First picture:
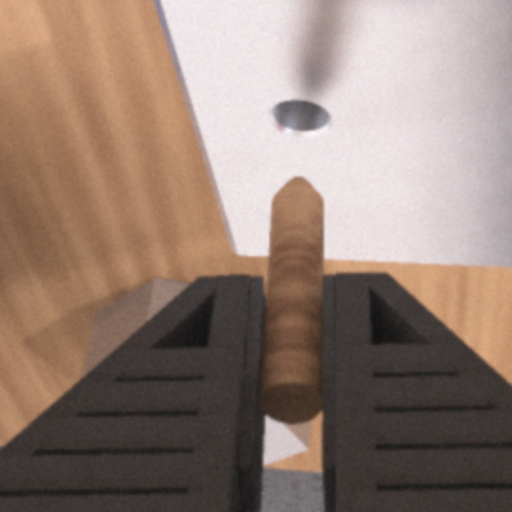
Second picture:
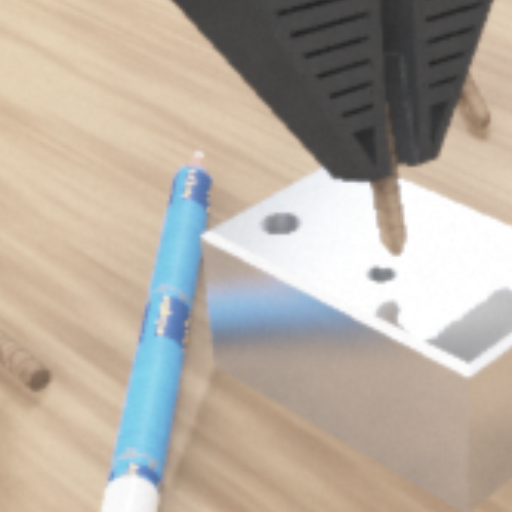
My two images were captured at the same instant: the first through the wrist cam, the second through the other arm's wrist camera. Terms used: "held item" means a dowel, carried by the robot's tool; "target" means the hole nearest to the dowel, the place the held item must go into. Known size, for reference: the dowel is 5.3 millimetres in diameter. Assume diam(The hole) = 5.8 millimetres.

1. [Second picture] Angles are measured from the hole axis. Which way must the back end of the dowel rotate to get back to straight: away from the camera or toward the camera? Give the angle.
Toward the camera, 16.8°

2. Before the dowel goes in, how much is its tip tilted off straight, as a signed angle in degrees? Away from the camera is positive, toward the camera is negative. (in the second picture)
-16.8°

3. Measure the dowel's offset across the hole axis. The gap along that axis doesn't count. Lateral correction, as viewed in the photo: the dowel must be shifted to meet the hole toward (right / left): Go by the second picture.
Left

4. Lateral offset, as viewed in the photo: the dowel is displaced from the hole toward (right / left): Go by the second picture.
Right

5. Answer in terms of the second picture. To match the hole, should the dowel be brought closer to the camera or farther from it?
Farther

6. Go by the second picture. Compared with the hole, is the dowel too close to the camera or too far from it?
Too close

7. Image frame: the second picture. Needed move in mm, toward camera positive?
-3 mm

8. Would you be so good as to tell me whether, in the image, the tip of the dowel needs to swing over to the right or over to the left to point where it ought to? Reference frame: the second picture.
It needs to swing 7.7° over to the left.
